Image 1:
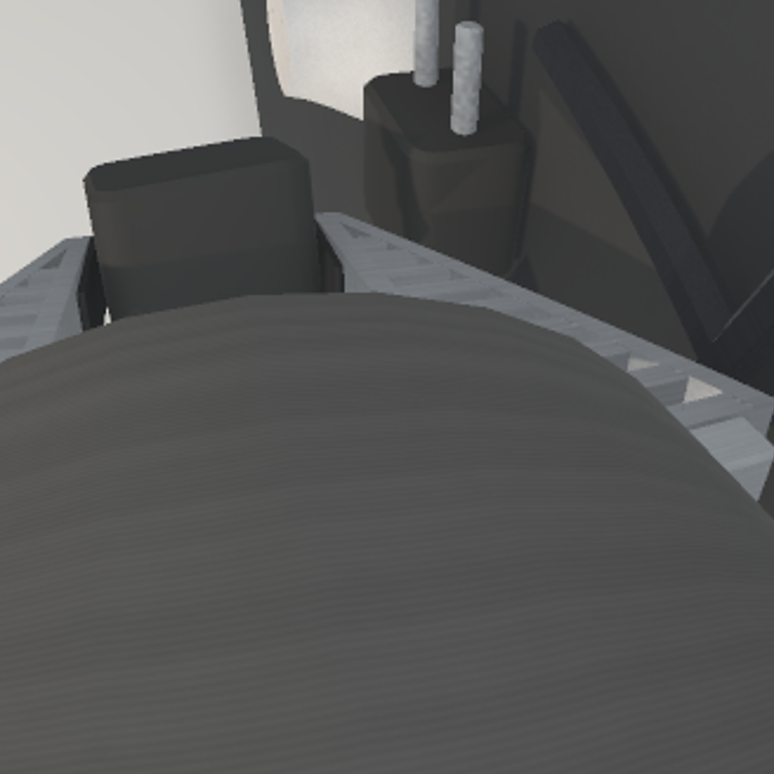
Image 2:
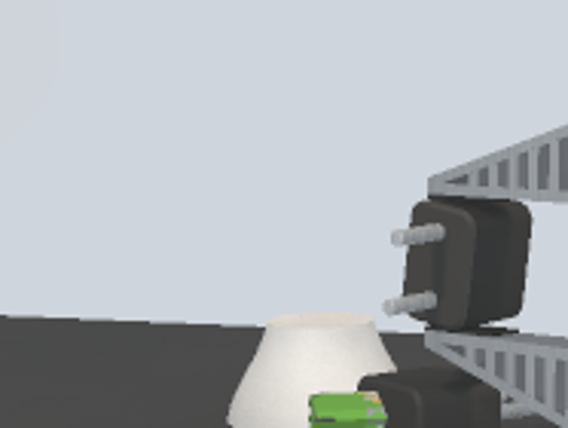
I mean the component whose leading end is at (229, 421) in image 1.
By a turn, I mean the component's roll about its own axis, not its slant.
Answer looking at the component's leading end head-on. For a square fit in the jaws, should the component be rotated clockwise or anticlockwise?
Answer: Anticlockwise
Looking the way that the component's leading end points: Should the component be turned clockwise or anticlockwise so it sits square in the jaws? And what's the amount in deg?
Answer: Clockwise, 9 degrees
